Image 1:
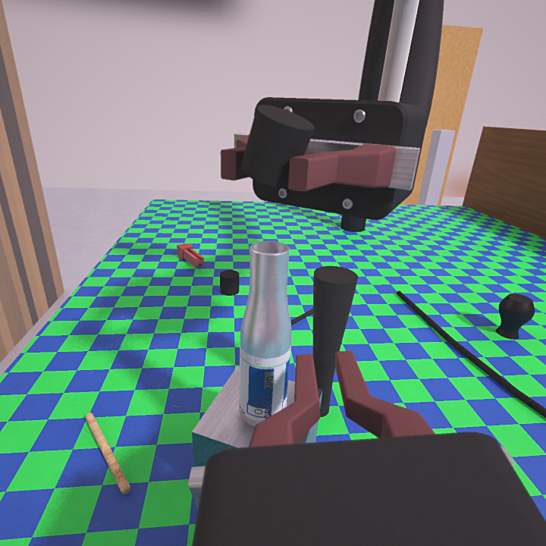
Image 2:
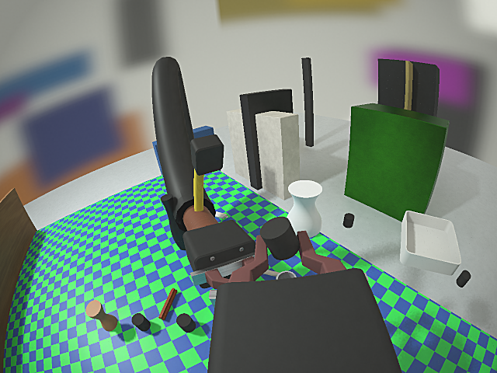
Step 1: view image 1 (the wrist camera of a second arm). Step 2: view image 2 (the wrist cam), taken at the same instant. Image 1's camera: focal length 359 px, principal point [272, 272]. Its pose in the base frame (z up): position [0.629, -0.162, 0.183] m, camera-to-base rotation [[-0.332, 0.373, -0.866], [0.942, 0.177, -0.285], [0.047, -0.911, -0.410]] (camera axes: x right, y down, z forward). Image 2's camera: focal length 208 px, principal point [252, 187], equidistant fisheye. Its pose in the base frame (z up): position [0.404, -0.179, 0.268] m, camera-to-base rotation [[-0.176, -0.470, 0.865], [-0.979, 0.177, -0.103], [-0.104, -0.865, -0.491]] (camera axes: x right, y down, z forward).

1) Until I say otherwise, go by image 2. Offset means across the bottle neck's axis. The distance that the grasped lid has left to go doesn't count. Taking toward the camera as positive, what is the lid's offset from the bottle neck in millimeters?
-4 mm
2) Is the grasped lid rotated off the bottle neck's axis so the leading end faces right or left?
right
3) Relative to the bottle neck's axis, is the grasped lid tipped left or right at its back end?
left
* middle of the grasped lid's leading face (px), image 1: [267, 174]
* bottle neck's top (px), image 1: [270, 247]
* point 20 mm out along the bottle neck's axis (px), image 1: [272, 199]
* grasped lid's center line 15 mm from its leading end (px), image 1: [280, 135]
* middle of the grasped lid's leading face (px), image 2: [286, 248]
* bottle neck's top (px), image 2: [286, 278]
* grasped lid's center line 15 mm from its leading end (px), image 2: [278, 234]
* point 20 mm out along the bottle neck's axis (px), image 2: [286, 262]
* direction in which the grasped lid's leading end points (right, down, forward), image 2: [0.43, 0.81, 0.40]
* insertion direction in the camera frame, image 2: [0.10, 0.86, 0.49]
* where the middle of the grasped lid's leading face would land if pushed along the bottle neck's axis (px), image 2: [285, 274]
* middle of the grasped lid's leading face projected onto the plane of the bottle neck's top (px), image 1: [264, 250]
